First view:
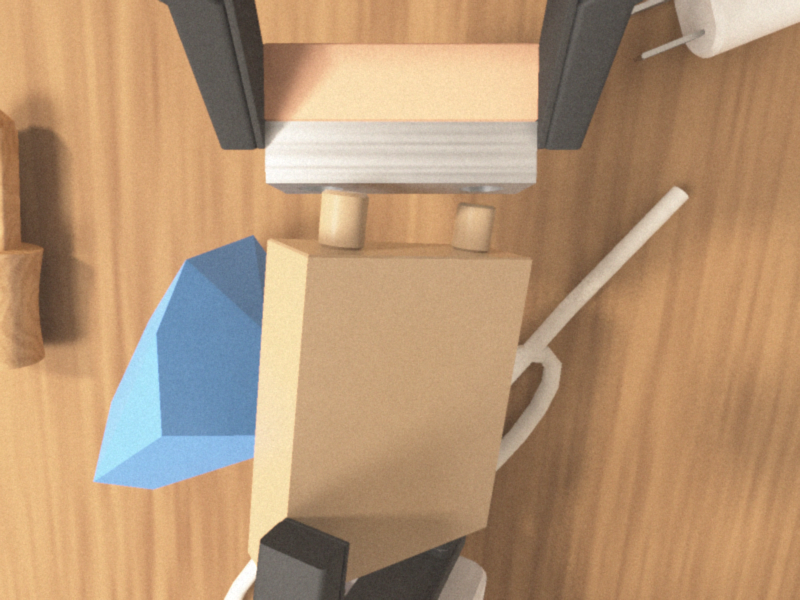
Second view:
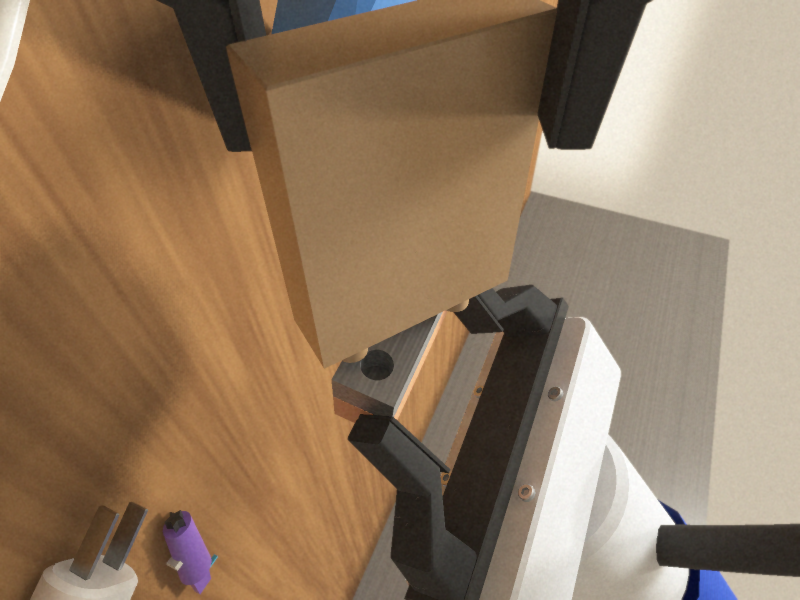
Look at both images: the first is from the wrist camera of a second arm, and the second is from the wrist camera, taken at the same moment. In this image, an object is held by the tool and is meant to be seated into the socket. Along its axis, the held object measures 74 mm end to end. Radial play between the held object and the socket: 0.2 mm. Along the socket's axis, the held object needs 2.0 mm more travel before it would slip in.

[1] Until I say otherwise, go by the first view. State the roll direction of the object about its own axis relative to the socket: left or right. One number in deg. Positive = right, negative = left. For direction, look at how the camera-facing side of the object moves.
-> 36
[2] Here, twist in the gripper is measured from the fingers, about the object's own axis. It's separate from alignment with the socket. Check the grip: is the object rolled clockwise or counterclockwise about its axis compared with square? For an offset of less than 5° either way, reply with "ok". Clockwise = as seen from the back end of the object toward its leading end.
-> Counterclockwise
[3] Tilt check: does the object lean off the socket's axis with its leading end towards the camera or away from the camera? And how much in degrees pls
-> 8° towards
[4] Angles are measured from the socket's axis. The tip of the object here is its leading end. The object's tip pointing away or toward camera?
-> toward
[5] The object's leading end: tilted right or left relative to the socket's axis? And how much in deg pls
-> 7° right
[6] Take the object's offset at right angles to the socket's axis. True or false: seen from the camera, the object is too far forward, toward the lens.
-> True
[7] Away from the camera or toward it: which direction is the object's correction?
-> Away from the camera.
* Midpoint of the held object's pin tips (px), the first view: (417, 198)
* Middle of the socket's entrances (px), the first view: (401, 189)
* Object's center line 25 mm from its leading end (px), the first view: (401, 325)
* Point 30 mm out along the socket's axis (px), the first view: (401, 344)
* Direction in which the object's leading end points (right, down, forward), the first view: [0.12, -0.97, -0.22]
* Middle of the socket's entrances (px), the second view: (401, 317)
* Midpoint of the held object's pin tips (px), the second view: (404, 325)
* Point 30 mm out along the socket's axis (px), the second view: (411, 247)
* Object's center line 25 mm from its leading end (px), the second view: (403, 254)
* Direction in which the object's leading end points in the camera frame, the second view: [0.01, 0.67, 0.74]
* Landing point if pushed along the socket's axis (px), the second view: (403, 329)
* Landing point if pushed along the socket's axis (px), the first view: (417, 187)
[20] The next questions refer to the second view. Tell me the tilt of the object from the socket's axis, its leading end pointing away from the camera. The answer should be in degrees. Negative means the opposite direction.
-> -9
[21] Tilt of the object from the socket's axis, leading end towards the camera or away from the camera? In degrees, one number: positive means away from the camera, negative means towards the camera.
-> -9
